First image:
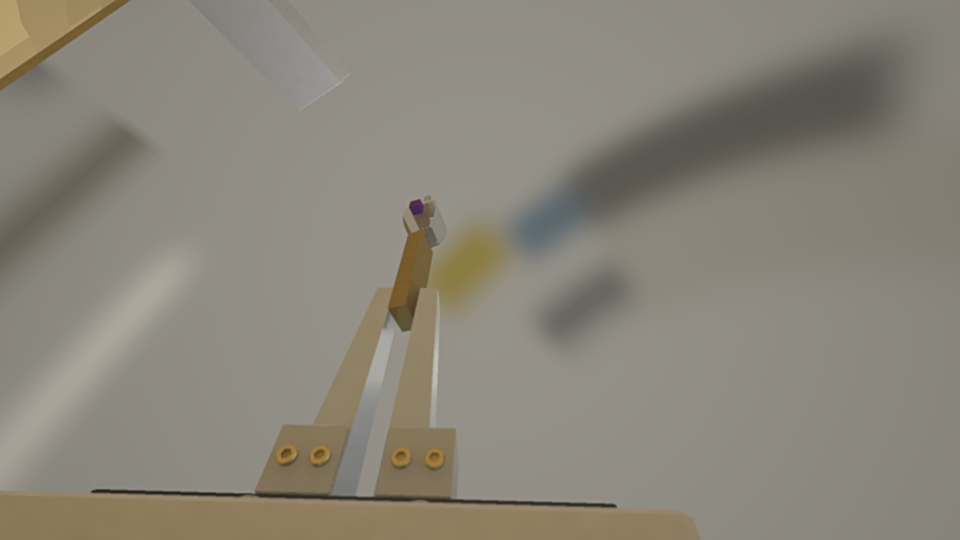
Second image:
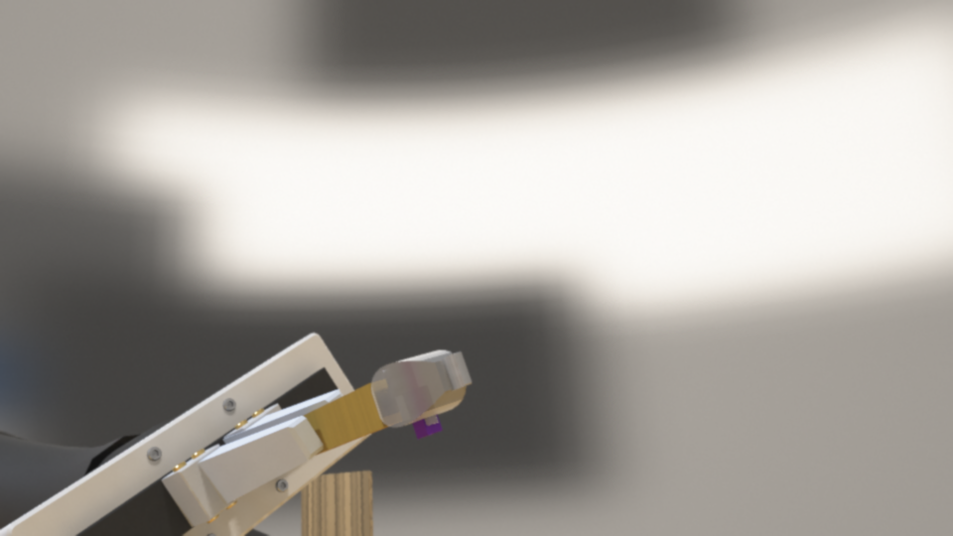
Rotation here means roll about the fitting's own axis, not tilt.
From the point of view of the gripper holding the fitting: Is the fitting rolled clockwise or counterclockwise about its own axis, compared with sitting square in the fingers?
counterclockwise
